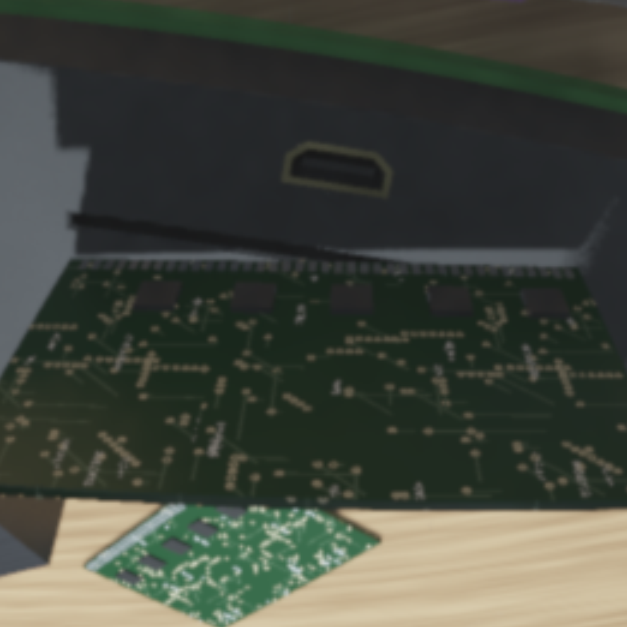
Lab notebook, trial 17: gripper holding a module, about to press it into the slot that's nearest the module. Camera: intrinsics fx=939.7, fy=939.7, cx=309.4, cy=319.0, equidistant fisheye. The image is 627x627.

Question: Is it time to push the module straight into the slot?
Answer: No. Roll the module 9° clockwise, as seen from its back end. Then slide it straight in.
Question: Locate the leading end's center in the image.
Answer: [322, 265]
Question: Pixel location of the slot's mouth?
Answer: [321, 256]
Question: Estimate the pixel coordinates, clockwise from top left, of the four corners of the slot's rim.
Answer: [78, 214], [558, 288], [554, 299], [77, 227]
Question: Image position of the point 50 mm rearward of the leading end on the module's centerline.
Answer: [310, 461]
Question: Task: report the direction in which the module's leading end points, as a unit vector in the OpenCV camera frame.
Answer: [0.04, -0.48, 0.88]
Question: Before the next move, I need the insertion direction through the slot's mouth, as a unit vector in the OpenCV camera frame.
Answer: [0.01, -0.49, 0.87]
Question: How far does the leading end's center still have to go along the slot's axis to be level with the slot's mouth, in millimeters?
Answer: 3.0 mm
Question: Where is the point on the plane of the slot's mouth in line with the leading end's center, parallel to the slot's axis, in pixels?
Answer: [322, 257]
